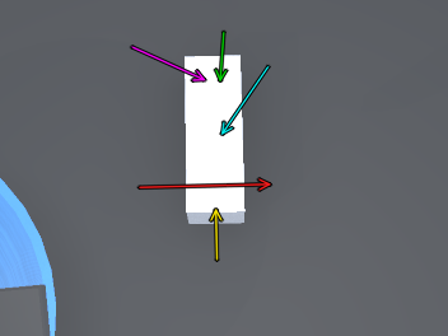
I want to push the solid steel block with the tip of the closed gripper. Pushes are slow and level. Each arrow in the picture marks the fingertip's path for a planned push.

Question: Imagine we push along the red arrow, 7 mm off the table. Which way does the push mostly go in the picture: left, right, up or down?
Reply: right

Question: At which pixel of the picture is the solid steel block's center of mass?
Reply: [214, 140]

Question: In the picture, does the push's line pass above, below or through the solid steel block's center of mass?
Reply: Below it

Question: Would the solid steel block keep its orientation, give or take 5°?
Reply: No.
